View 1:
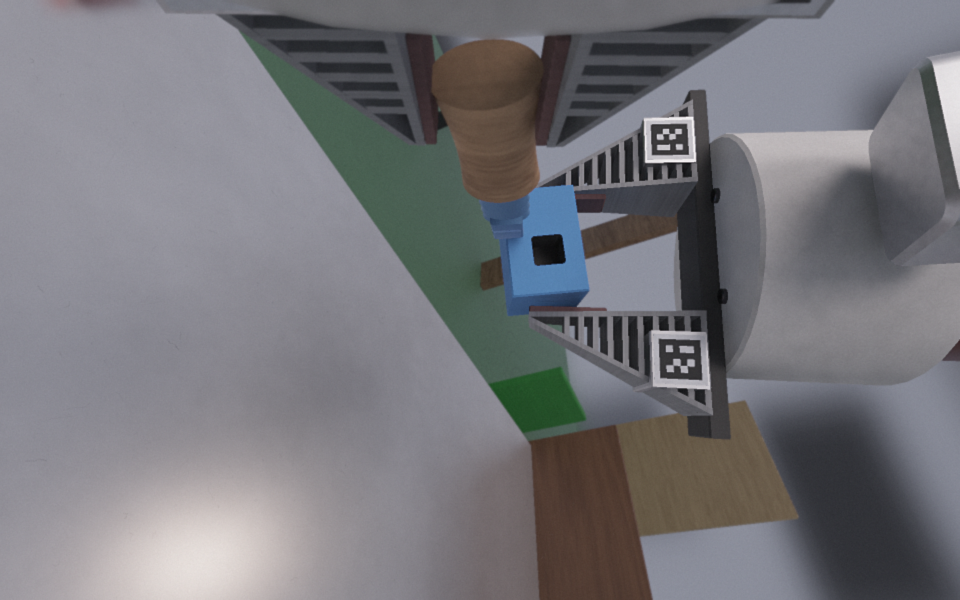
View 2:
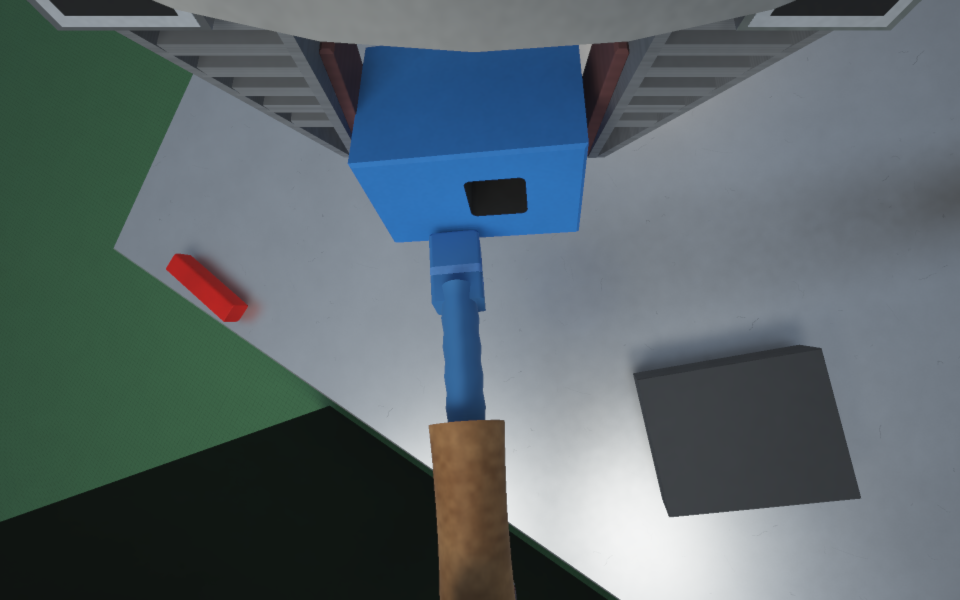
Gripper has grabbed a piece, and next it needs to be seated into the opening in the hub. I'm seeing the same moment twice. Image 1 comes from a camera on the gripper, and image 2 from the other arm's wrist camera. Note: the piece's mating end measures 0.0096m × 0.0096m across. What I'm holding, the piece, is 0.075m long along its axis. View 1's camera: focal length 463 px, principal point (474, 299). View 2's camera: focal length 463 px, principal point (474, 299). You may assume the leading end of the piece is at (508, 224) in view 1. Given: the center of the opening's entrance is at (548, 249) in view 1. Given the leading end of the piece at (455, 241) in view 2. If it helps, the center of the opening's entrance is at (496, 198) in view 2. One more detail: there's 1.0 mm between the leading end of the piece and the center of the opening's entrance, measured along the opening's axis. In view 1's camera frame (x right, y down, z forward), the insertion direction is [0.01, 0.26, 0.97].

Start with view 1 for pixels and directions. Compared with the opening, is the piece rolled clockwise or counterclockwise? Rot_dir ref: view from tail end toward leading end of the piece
Clockwise
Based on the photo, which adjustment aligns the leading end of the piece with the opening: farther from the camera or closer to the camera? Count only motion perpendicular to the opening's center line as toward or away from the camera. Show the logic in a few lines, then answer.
View 1: leading end at (508, 224), opening at (548, 249)
View 2: leading end at (455, 241), opening at (496, 198)
Let g be the gap along the axis, d the offset away from view 1's camera, and s the offset to the right in view 1
s ≈ -14.6 mm
In view 1 it looks 3.1 mm out along the axis: 0.39 g + 0.92 d + 0.11 s = 3.1
In view 2 it looks 8.3 mm out along the axis: 0.81 g - 0.14 d - 0.56 s = 8.3
Solving: g = 1.0 mm, d = 4.7 mm
=> Closer
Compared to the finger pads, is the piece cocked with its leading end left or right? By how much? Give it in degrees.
Right, 6 deg
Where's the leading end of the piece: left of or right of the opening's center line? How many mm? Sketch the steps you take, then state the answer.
Leading end at (508, 224), opening at (548, 249)
Gap along the axis ≈ 1.0 mm
Pushed straight in, it lands at (508, 225)
Its miss has a component of 44.9 px left
Scale that way ≈ 3.08 px/mm
Offset = 44.9 / 3.08 = 14.6 mm
=> Left, 14.6 mm
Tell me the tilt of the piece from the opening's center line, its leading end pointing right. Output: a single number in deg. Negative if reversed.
5
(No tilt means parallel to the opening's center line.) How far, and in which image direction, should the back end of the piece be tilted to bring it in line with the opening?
5° to the right
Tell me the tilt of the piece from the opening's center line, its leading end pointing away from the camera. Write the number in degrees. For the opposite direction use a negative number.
6
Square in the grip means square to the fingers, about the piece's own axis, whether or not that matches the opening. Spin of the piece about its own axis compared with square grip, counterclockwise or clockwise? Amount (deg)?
Counterclockwise, 2 deg
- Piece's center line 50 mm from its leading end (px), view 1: (496, 148)
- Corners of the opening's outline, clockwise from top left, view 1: (530, 236), (562, 233), (566, 263), (534, 266)
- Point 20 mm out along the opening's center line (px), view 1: (558, 223)
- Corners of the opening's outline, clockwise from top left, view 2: (462, 182), (525, 177), (528, 212), (471, 216)
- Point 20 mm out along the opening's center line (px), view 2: (497, 304)
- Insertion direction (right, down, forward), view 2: [0.02, -0.92, 0.39]
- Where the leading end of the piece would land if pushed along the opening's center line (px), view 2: (455, 237)
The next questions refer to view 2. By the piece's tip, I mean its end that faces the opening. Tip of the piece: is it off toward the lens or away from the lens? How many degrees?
Toward the lens, 6°
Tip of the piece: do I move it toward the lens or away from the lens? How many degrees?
Away from the lens, 6°
